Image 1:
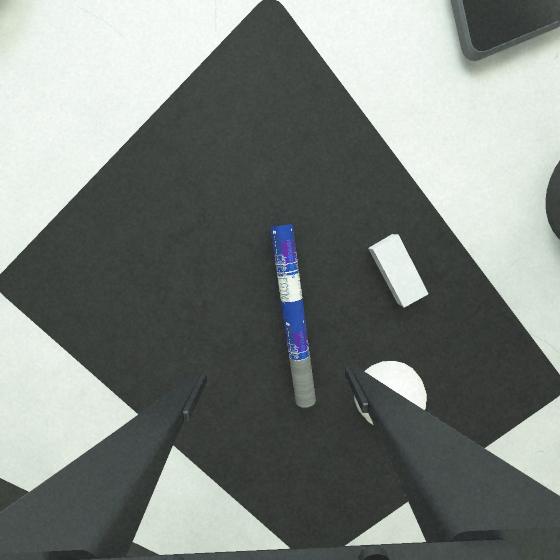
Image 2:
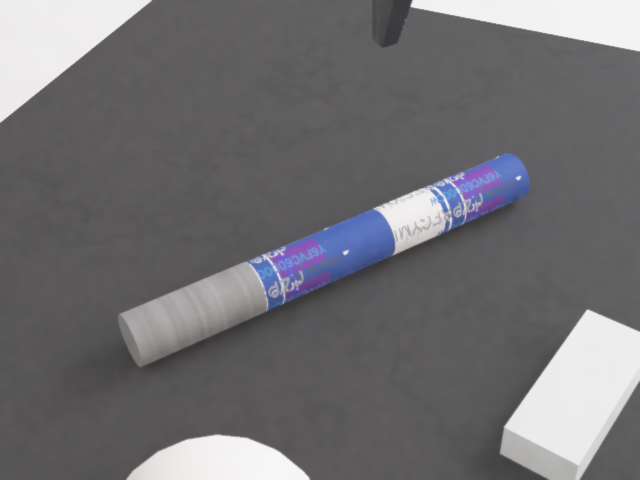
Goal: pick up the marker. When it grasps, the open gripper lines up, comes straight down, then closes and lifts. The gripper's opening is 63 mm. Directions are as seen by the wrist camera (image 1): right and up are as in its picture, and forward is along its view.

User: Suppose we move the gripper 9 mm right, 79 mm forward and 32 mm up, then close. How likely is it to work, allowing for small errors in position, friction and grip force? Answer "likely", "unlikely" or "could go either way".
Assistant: likely

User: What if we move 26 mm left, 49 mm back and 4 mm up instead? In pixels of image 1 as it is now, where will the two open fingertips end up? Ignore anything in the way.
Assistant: [68, 424] and [294, 413]

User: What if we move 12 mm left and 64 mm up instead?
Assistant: [179, 237] and [317, 231]
